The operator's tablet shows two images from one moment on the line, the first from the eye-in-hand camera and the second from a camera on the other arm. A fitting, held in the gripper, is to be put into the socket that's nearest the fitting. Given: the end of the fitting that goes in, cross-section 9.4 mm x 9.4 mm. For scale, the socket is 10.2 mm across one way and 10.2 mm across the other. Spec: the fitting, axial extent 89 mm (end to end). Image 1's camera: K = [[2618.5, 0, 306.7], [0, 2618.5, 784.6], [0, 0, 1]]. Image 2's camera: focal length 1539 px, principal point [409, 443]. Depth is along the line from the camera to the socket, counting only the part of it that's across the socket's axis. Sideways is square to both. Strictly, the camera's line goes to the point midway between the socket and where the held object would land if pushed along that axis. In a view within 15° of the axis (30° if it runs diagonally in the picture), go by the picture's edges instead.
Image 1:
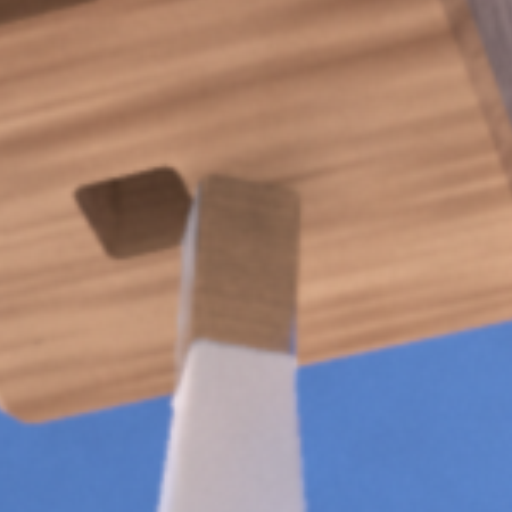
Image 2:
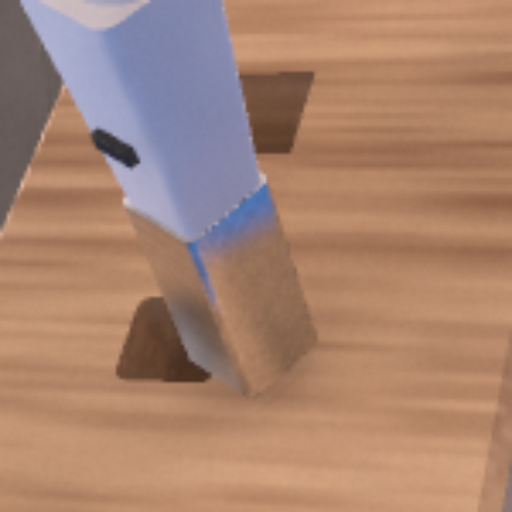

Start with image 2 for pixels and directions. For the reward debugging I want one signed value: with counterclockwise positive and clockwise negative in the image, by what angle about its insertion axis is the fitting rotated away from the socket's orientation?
-32°
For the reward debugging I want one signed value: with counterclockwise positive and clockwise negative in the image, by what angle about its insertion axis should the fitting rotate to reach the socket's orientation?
32°
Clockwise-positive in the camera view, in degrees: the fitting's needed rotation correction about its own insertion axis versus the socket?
-32°
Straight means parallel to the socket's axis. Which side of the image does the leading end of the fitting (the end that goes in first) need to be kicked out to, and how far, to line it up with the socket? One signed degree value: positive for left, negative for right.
-2°
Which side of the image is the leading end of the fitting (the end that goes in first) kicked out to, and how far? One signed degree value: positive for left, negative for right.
2°
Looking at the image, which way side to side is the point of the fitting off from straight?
Left
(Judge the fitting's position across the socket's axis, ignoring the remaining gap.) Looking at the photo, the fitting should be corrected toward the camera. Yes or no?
No
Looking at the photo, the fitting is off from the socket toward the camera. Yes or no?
Yes
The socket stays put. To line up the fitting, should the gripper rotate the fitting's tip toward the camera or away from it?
Rotate the tip 3° away from the camera.
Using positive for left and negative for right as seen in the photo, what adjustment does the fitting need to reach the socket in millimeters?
+6.4 mm
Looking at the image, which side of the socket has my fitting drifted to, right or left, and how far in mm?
Right, 6.4 mm
